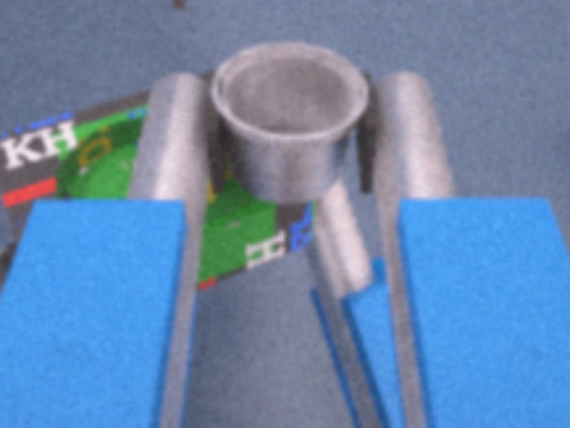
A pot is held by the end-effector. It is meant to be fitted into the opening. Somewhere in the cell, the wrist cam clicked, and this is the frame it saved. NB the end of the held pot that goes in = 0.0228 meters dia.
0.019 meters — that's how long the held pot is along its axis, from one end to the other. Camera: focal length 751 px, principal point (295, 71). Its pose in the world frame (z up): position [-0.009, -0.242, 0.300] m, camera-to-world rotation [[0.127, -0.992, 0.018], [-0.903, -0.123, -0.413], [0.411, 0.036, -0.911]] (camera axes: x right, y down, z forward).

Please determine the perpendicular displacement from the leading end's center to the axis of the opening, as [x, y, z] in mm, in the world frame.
[-3.0, 26.7, -12.5]

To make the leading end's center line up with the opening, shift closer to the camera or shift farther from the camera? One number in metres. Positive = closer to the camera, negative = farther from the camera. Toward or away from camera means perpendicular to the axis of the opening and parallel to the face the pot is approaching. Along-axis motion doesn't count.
-0.0048

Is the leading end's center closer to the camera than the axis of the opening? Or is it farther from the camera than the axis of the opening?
Closer

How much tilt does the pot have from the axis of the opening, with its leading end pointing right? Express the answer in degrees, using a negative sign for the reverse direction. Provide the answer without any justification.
-2

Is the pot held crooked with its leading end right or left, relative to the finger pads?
Left

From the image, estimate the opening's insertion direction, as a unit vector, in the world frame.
[-0.78, -0.34, -0.53]

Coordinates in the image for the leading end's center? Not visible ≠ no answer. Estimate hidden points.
(286, 161)

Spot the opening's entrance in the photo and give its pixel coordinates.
(141, 171)

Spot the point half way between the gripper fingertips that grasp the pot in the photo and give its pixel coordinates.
(291, 105)

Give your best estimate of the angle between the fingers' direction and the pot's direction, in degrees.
90°

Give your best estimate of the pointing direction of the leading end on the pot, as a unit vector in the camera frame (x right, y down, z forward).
[-0.05, 0.80, 0.60]

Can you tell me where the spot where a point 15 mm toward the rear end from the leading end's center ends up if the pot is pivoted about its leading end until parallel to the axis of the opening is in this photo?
(286, 104)

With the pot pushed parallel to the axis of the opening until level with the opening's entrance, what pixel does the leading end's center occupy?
(285, 175)
